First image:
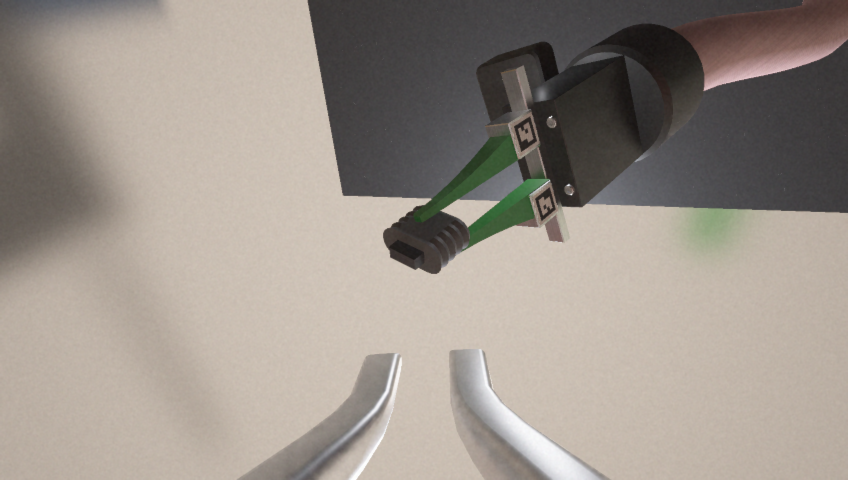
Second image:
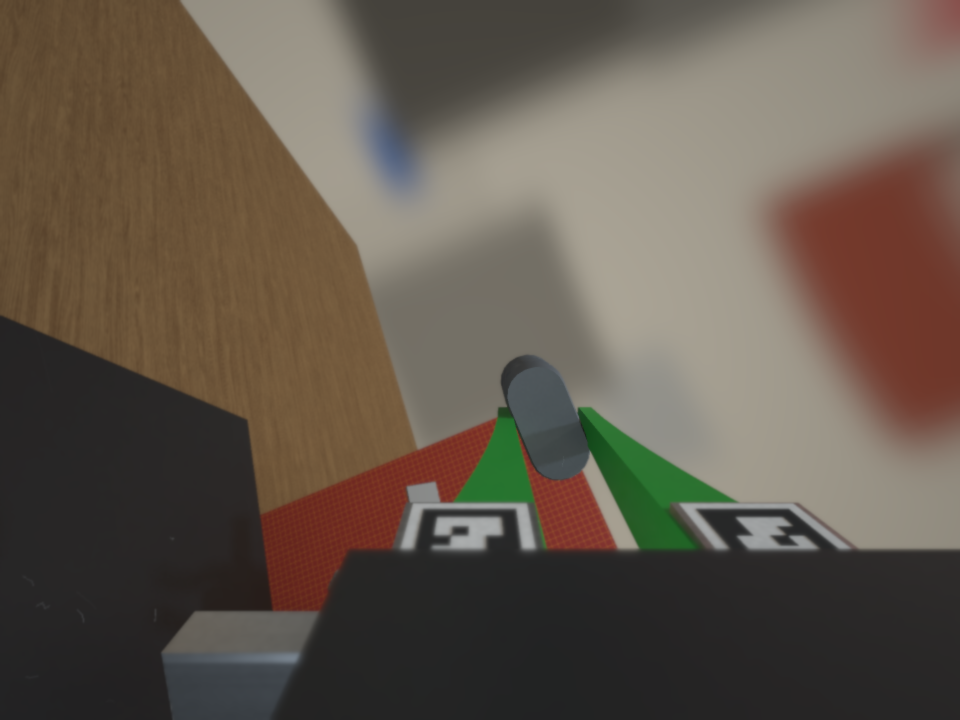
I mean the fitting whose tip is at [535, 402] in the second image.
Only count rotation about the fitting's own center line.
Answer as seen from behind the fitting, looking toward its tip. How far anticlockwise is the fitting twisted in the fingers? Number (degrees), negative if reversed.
23
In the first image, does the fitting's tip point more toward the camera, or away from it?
Toward
